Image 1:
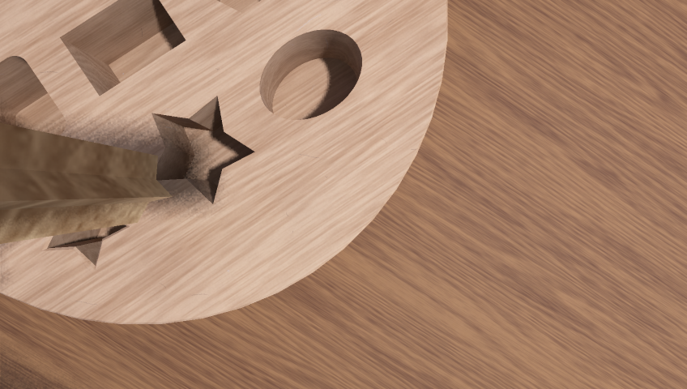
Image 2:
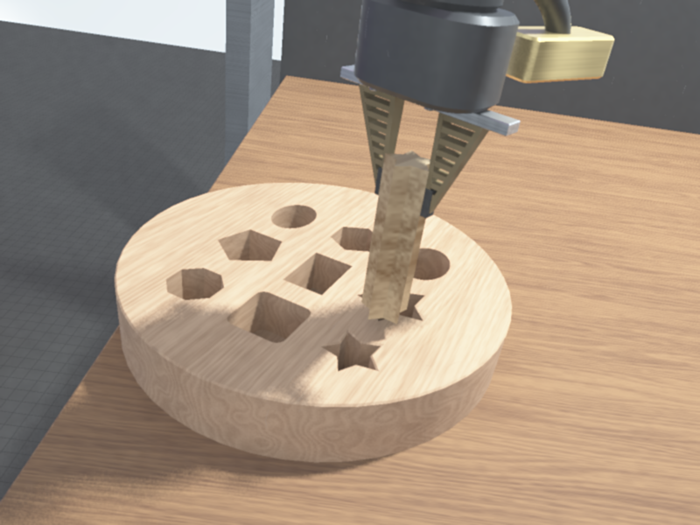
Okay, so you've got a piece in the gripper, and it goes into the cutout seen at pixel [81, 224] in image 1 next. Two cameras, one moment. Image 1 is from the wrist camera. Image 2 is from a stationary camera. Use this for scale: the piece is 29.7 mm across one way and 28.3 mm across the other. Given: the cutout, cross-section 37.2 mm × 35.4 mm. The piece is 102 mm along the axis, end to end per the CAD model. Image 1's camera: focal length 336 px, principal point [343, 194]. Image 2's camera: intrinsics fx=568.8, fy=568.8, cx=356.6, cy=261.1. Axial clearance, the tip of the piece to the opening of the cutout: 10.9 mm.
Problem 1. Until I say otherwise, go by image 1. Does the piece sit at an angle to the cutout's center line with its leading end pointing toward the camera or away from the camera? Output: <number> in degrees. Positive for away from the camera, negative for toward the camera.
0
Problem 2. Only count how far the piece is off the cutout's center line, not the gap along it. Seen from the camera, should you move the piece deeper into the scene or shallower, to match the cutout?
Deeper
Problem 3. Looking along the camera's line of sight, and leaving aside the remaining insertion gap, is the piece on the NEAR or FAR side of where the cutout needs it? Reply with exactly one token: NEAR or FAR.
NEAR
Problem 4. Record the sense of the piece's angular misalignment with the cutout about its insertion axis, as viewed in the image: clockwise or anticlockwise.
clockwise
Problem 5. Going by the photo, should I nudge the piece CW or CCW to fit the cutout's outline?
Nudge it 15° CCW.
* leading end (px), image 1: [136, 185]
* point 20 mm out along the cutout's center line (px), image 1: [43, 229]
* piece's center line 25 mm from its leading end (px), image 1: [94, 184]
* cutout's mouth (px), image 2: [353, 351]
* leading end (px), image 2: [383, 309]
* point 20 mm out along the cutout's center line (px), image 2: [357, 325]
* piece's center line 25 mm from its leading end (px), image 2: [389, 277]
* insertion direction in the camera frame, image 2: [-0.13, 0.84, 0.52]
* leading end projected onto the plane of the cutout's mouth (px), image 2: [381, 323]
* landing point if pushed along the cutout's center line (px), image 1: [150, 186]
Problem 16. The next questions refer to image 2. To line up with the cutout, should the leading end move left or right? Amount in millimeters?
14.2 mm left
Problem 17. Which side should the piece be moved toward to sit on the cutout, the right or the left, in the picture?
left
